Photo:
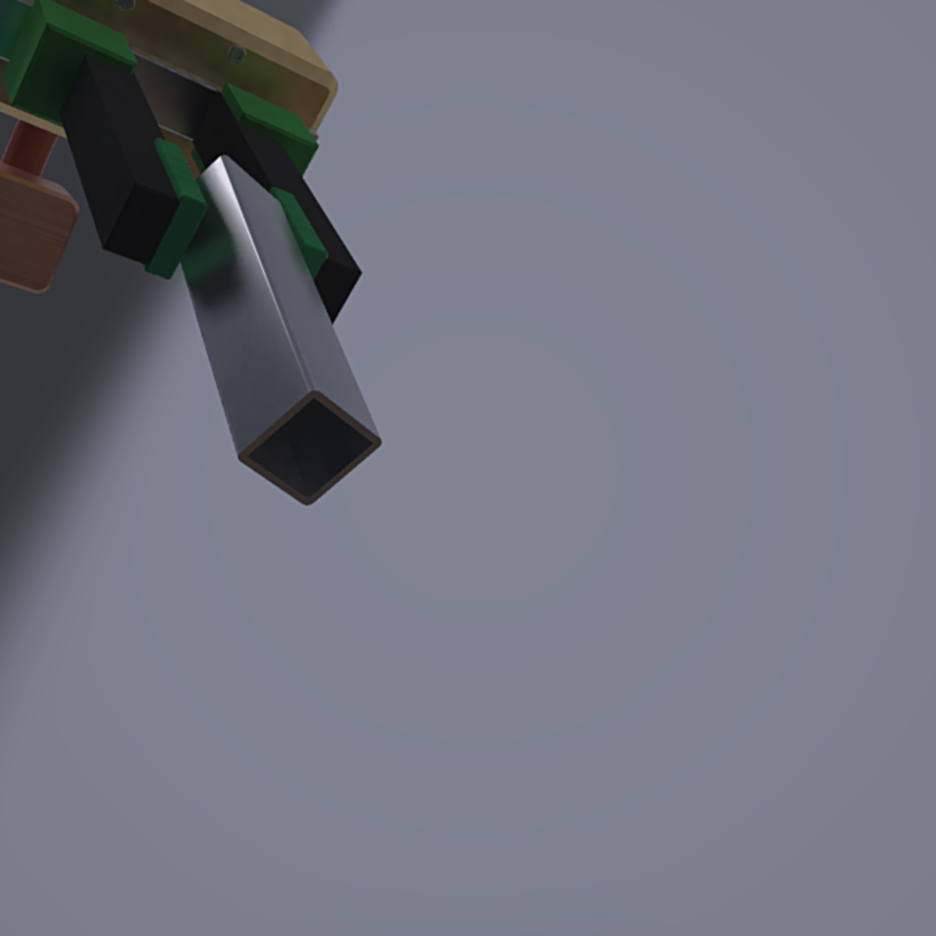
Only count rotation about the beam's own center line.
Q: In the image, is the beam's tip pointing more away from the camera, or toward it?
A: Toward

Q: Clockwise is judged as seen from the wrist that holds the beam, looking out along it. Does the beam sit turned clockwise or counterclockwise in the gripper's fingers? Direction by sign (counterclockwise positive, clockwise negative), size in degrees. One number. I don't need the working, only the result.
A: 18.3
